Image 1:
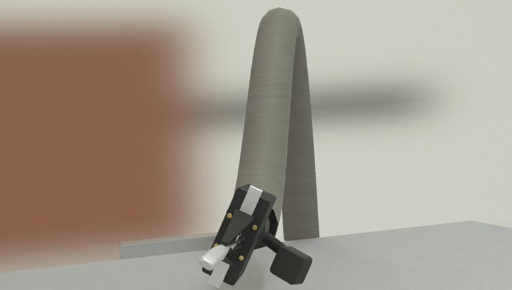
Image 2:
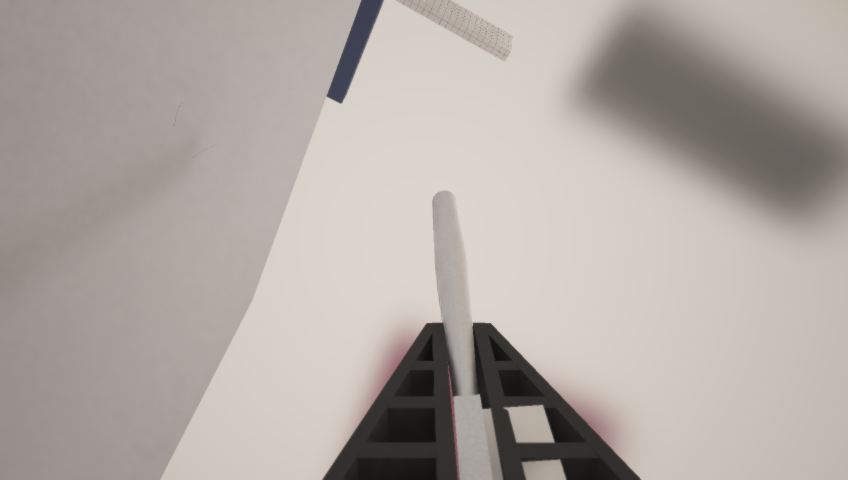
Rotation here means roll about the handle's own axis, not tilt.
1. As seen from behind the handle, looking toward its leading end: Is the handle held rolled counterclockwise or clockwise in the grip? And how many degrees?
5.1 degrees counterclockwise
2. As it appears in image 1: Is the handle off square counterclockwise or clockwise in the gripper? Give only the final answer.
clockwise
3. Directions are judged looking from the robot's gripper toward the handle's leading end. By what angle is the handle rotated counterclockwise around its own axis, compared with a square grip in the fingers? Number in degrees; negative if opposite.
5.1
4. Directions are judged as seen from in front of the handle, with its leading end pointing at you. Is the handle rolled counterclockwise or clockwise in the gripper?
clockwise
